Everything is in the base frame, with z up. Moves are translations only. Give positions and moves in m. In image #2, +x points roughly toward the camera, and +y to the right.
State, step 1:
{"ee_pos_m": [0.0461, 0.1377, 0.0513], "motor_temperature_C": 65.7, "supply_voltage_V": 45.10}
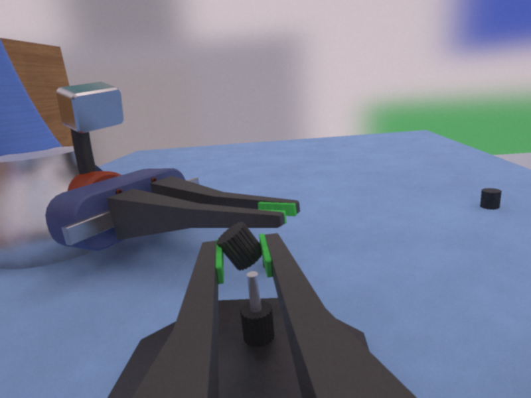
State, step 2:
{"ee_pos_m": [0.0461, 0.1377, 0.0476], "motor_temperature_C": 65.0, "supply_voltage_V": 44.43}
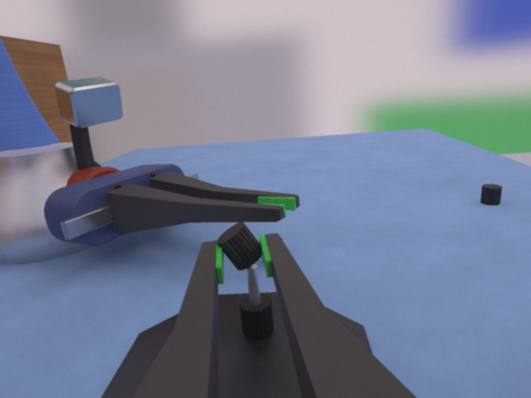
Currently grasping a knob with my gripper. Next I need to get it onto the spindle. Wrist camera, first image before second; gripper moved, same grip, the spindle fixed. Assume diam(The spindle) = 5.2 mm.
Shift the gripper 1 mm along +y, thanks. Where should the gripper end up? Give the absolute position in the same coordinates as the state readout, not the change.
[0.0461, 0.1387, 0.0476]
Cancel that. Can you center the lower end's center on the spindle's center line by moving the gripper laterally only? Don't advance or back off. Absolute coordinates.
[0.0461, 0.1377, 0.0476]
